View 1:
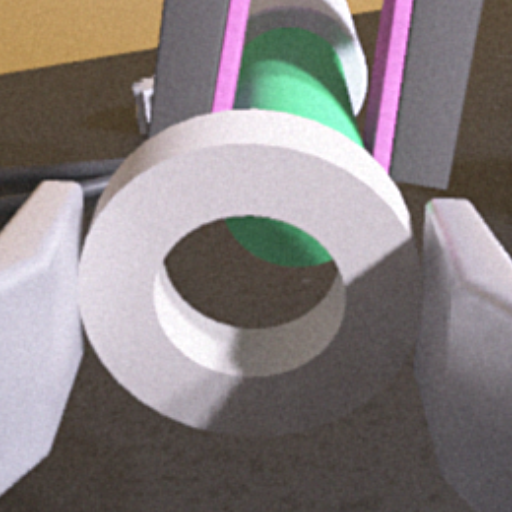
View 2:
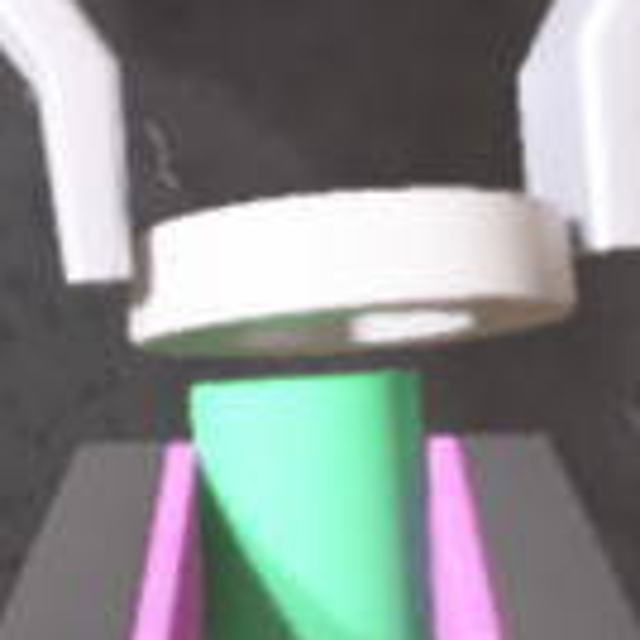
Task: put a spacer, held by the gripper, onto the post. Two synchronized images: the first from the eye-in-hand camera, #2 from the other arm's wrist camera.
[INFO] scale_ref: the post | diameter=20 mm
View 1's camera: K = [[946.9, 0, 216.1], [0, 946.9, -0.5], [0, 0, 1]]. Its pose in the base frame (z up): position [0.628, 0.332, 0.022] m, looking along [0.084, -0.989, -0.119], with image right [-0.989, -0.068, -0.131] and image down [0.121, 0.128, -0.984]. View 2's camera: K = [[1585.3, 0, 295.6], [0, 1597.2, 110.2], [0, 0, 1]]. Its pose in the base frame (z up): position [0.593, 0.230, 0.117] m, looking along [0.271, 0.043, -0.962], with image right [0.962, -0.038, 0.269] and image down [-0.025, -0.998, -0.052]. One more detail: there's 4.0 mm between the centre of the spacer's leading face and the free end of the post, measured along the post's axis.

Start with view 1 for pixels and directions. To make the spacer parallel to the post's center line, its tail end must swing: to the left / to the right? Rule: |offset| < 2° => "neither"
neither
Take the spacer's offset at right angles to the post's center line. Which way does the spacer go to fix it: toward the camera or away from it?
Toward the camera, 6.0 mm.
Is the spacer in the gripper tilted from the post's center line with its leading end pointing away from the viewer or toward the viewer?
Toward
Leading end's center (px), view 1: [250, 254]
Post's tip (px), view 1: [296, 197]
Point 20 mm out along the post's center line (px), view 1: [301, 278]
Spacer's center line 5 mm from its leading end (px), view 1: [250, 278]
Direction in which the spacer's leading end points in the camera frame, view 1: [0.06, -0.32, 0.94]
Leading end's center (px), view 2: [354, 330]
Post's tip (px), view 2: [304, 379]
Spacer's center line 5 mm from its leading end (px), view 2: [350, 277]
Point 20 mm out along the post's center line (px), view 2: [289, 154]
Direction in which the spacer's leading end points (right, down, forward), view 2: [0.08, 0.97, -0.24]
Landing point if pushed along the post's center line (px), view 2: [357, 374]
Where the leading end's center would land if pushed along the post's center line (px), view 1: [251, 239]
